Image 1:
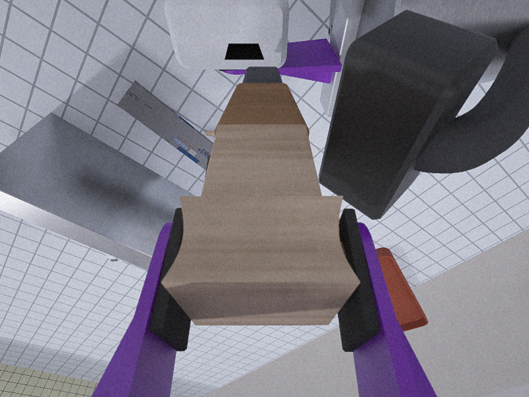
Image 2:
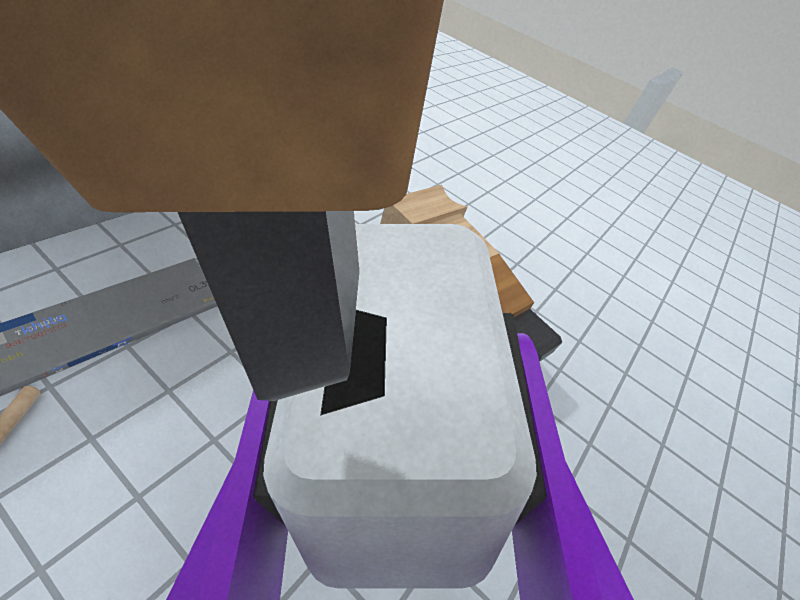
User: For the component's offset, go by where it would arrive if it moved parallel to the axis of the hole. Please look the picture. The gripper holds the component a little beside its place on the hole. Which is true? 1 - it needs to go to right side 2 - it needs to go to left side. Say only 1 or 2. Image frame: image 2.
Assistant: 1

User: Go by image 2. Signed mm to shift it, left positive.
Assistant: -3.2 mm

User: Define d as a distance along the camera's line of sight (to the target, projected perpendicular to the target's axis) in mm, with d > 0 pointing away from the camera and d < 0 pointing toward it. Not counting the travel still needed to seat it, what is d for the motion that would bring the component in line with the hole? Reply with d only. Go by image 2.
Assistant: 6.7

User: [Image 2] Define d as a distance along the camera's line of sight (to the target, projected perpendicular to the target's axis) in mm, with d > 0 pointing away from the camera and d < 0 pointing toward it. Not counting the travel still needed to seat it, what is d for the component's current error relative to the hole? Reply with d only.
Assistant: -6.7
